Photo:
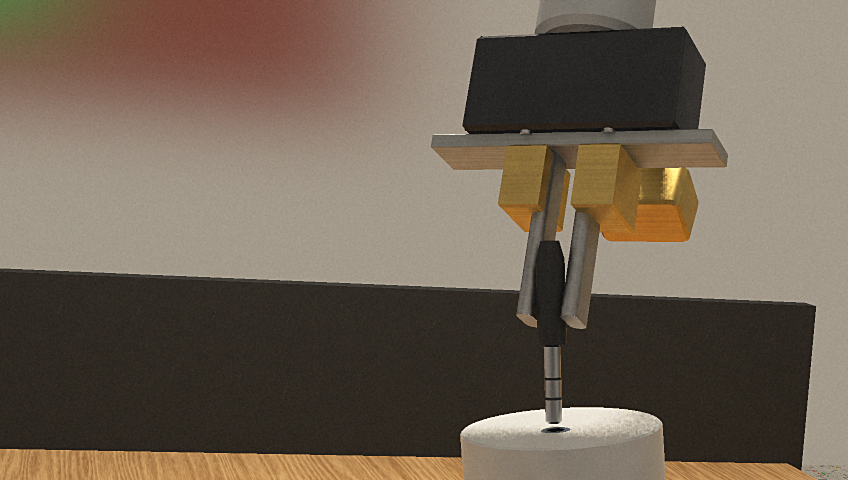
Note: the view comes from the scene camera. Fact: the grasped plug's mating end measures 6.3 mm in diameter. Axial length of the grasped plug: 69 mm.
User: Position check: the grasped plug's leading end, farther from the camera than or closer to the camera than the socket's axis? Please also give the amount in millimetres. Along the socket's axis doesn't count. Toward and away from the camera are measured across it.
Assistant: 5 mm farther
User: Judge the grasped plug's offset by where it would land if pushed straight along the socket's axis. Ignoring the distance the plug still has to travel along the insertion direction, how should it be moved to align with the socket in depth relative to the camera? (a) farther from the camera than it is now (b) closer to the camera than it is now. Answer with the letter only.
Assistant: b
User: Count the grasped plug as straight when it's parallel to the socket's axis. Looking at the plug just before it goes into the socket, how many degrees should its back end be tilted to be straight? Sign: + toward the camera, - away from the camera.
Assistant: +5°
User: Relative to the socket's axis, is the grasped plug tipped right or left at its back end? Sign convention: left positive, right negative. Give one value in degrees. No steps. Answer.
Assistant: -2
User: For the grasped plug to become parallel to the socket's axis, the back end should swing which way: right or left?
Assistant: left
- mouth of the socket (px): (555, 430)
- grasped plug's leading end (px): (553, 423)
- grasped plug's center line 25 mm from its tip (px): (552, 357)
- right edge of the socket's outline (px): (564, 429)
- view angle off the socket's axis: 79 degrees
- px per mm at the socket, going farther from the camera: 0.5
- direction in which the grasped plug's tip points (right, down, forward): [0.02, 1.00, 0.01]
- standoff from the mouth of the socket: 2 mm
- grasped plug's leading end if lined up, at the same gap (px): (555, 425)
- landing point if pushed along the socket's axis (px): (554, 427)
